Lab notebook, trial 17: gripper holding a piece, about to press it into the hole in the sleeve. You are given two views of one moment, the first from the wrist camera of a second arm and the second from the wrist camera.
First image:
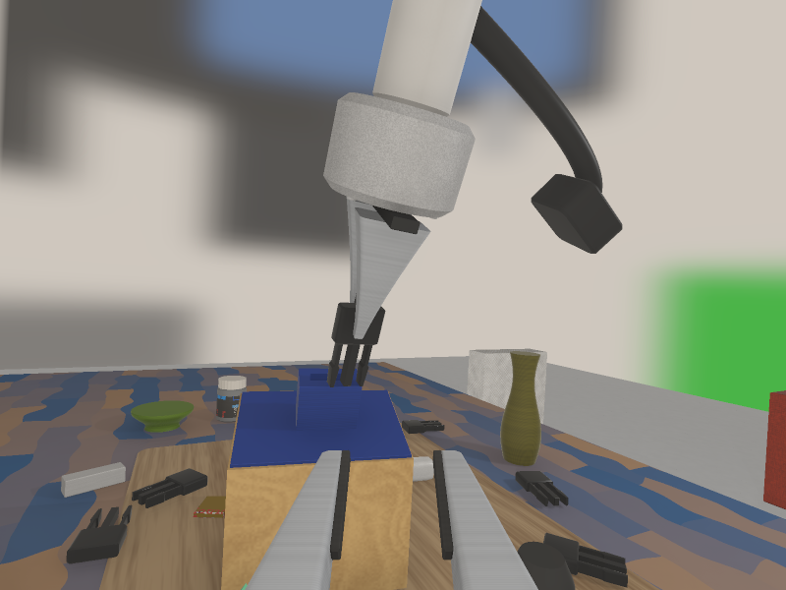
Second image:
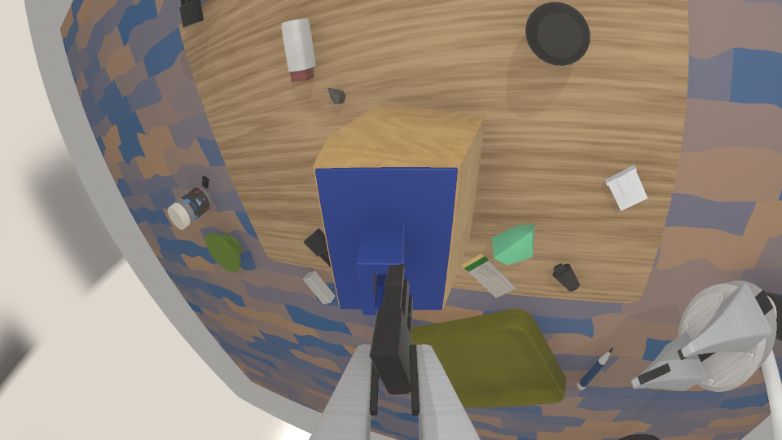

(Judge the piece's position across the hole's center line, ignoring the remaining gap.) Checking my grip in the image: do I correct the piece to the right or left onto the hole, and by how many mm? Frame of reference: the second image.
Left, 9.6 mm
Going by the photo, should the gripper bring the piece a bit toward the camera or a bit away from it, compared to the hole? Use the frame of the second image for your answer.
A bit away from the camera, 9.2 mm.
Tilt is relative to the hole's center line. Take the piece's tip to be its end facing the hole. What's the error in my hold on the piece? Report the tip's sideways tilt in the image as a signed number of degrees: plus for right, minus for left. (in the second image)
3.1°
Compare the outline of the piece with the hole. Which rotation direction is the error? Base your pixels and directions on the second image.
Counterclockwise
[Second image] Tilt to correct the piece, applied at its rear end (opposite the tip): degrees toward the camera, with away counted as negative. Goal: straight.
-5.5°
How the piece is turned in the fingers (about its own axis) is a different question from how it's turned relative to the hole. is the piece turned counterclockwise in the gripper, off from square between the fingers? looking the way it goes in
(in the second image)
yes
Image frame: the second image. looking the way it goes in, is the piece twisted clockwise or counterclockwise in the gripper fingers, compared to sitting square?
counterclockwise
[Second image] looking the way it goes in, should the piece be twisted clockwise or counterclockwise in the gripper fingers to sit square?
clockwise
